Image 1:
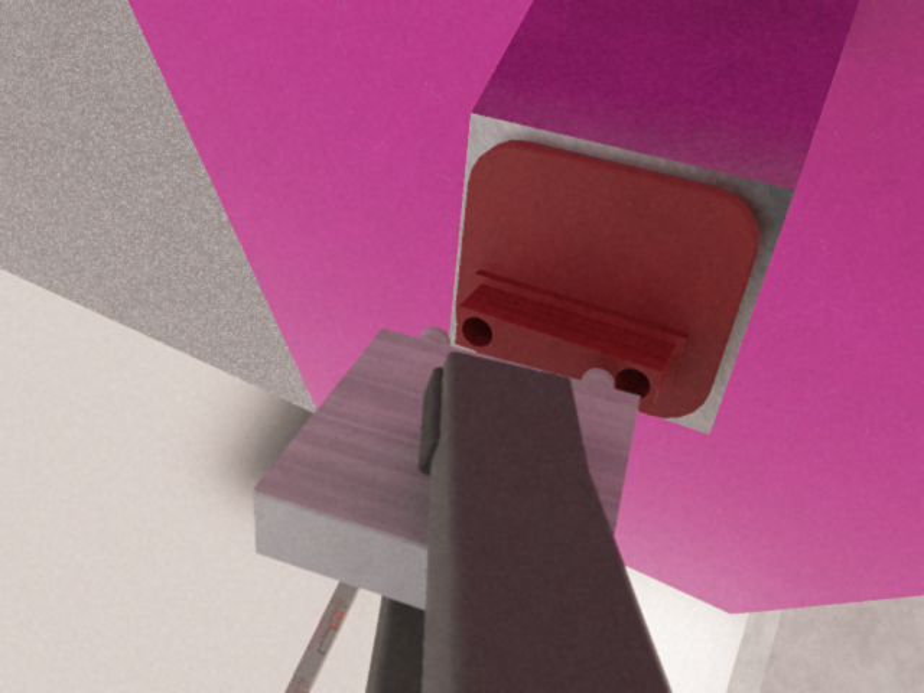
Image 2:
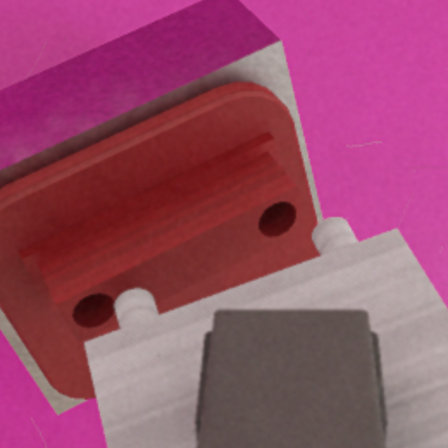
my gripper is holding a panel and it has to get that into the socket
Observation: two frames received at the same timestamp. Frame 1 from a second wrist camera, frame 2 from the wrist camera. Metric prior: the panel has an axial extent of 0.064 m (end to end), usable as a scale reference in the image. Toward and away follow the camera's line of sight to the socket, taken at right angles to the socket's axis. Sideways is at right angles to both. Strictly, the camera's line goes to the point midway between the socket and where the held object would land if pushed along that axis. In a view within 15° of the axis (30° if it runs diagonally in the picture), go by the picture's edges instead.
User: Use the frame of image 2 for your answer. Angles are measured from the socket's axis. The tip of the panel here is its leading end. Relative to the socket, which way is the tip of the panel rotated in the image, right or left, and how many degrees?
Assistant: Right, 9 degrees

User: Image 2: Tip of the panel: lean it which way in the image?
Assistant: Left

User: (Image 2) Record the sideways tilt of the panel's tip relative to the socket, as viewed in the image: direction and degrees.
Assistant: Right, 9°

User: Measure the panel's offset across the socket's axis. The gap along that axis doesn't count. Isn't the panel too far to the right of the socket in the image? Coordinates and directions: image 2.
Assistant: Yes

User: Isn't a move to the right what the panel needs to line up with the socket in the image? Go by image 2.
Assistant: No

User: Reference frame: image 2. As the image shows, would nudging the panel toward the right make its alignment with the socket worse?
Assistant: Yes

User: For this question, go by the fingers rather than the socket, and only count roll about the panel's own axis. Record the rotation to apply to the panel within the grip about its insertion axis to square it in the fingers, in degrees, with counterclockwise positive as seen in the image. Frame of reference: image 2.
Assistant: -12°

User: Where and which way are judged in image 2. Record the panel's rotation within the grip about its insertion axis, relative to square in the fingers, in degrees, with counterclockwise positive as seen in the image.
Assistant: +12°

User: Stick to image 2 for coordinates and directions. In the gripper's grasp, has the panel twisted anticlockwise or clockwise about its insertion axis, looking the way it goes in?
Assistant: Anticlockwise
